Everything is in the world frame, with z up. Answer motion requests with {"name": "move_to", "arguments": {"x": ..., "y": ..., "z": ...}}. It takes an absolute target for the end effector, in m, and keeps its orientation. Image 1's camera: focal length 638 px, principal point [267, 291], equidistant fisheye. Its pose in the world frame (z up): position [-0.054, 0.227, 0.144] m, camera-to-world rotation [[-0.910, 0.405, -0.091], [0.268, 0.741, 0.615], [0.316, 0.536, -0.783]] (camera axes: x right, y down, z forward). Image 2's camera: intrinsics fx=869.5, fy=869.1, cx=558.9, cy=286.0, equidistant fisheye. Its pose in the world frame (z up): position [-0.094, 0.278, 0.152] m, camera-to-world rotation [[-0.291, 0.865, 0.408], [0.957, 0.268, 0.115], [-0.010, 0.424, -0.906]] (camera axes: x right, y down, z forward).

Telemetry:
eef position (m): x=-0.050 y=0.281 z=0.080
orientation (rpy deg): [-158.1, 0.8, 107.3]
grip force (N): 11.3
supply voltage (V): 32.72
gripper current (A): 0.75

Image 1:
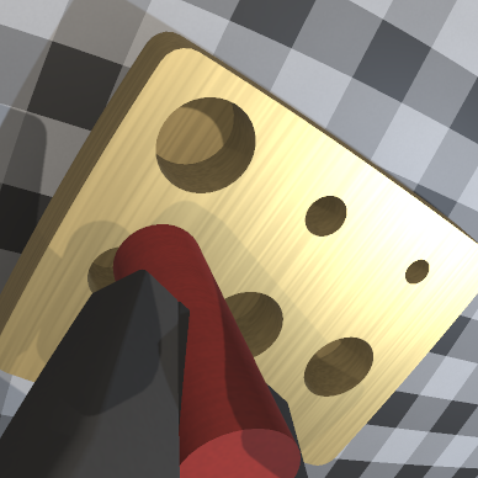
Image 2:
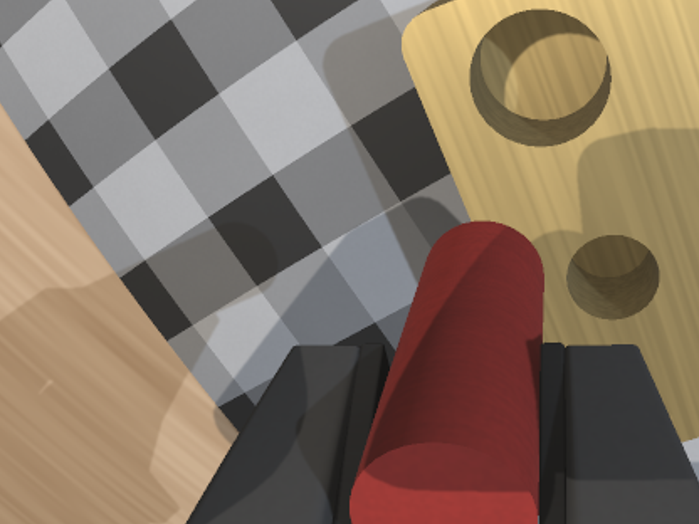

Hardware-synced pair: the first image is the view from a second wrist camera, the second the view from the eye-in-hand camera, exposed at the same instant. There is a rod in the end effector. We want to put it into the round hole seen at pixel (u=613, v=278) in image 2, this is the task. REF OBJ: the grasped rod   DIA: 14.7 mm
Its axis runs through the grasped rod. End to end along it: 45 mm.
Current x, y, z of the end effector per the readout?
x=-0.050 y=0.281 z=0.080

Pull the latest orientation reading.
[-158.1, 0.8, 107.3]

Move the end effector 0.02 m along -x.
{"name": "move_to", "arguments": {"x": -0.070, "y": 0.281, "z": 0.080}}
